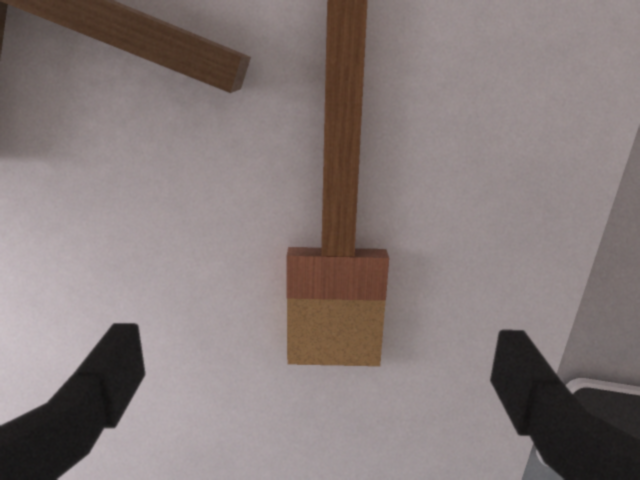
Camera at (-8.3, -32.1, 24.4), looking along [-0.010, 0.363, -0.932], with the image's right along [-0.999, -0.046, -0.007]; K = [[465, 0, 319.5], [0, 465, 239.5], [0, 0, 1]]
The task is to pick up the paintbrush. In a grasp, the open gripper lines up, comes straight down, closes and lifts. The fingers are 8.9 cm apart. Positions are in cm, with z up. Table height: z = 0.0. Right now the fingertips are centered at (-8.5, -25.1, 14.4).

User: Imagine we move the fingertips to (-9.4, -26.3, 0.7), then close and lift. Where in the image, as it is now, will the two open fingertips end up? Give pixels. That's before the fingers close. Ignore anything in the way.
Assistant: (252, 177) and (423, 180)

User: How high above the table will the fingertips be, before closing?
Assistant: 0.7 cm

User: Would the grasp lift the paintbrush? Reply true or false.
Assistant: true
